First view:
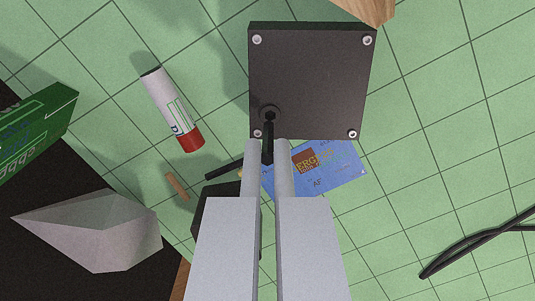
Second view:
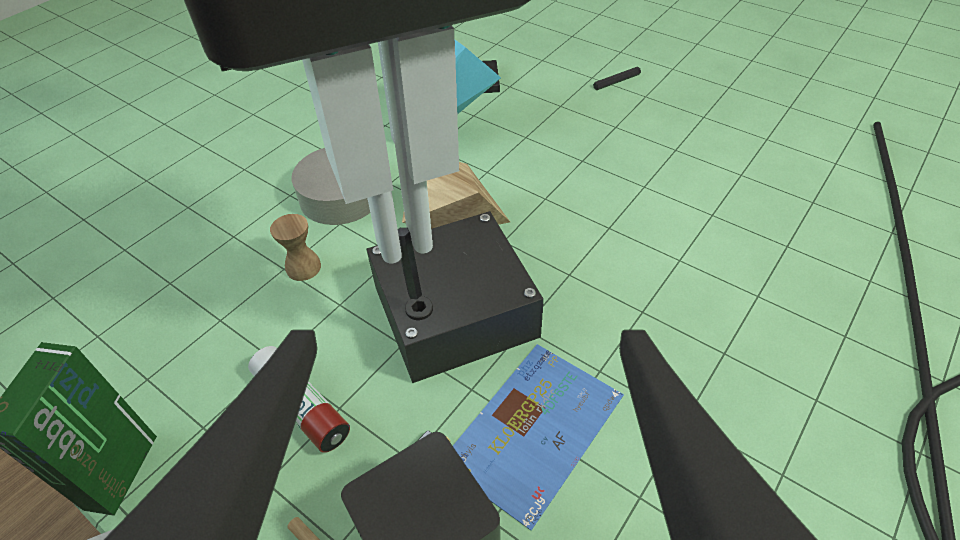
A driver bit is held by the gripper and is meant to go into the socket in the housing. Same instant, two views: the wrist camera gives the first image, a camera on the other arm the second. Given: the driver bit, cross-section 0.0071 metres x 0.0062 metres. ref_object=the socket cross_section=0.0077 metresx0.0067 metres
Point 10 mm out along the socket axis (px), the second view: [416, 293]
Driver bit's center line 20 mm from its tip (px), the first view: [268, 139]
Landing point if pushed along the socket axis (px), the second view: [417, 308]
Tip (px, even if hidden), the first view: [268, 124]
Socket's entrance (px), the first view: [270, 115]
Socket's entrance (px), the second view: [418, 306]
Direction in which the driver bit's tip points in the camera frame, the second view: [0.05, 0.66, 0.75]
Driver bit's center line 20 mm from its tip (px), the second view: [409, 268]
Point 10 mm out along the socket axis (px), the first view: [270, 122]
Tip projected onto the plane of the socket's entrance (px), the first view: [268, 117]

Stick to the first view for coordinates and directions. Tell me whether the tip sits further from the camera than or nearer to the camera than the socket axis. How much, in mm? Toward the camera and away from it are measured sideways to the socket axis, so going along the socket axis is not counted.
1 mm further

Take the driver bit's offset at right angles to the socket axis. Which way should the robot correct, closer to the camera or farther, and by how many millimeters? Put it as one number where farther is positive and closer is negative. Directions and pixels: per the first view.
-1 mm
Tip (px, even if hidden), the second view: [415, 294]

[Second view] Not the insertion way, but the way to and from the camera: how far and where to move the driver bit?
2 mm farther from the camera

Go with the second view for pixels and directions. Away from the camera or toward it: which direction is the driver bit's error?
Toward the camera.
